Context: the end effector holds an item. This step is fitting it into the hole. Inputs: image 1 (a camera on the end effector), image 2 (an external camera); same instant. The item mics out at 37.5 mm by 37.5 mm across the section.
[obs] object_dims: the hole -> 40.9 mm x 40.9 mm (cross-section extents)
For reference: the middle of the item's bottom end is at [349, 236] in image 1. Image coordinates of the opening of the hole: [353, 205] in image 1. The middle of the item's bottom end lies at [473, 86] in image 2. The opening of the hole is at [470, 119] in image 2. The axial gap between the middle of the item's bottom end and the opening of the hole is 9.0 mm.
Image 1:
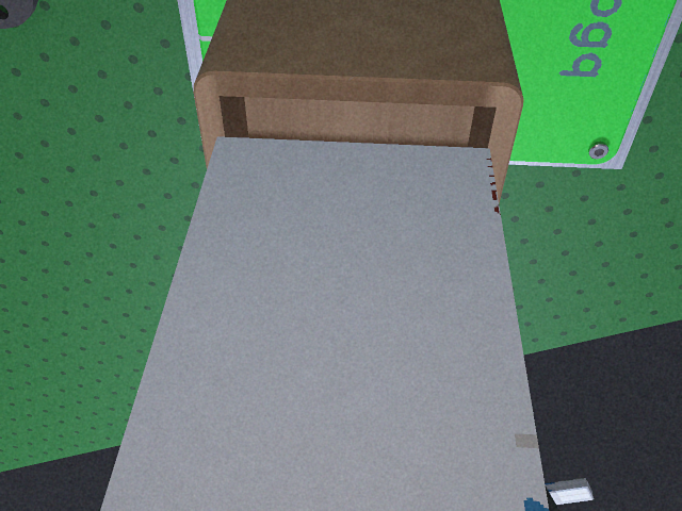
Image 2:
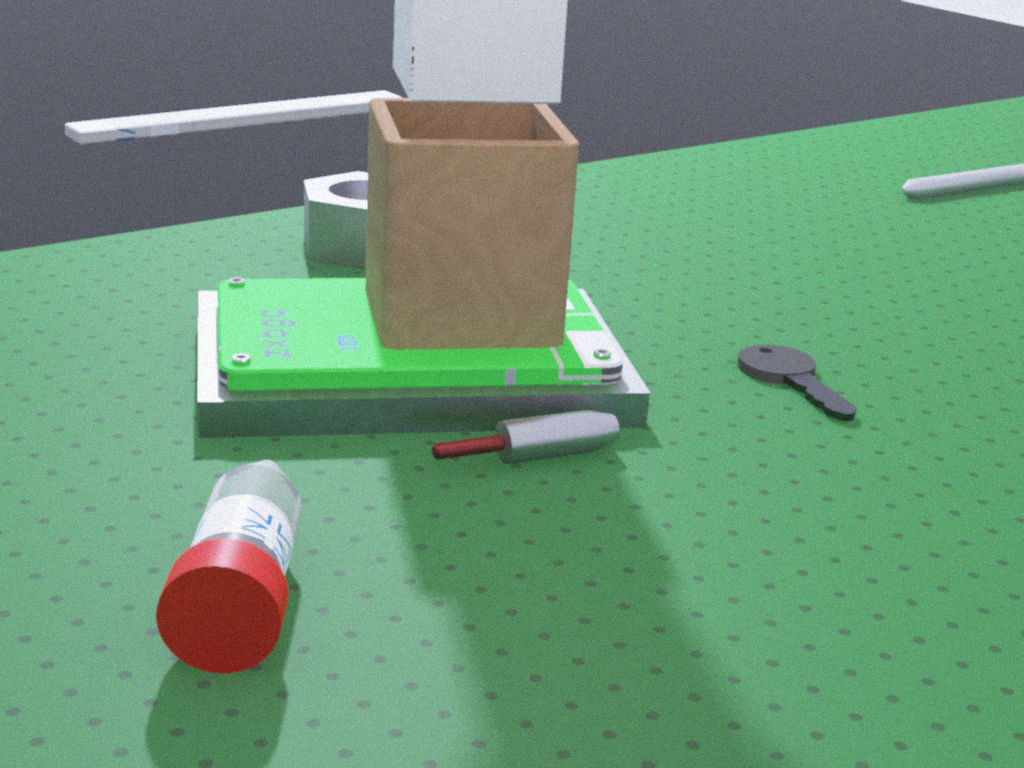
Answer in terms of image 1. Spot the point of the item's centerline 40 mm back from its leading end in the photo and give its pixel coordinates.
[333, 476]
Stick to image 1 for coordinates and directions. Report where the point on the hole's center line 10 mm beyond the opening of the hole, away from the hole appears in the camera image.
[350, 247]
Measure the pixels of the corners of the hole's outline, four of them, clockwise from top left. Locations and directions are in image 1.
[219, 95], [496, 107], [457, 290], [245, 279]
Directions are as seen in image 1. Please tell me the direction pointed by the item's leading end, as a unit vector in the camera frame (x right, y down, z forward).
[0.06, -0.72, 0.69]
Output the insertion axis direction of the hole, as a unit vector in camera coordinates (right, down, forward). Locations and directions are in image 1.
[0.06, -0.72, 0.69]
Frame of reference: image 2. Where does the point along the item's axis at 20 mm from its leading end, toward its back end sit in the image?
[477, 7]
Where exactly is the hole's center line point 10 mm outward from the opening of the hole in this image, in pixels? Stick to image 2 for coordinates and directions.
[472, 81]
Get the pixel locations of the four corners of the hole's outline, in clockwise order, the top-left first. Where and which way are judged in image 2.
[383, 100], [532, 102], [563, 140], [401, 138]
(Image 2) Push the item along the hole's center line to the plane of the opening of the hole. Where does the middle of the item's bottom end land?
[472, 121]
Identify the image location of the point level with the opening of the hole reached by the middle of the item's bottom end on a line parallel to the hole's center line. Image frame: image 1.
[352, 198]
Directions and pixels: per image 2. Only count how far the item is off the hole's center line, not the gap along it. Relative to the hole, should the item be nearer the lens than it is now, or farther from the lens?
Farther
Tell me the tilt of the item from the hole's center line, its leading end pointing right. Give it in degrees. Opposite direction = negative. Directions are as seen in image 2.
0
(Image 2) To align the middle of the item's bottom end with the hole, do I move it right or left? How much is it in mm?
Left, 0.4 mm
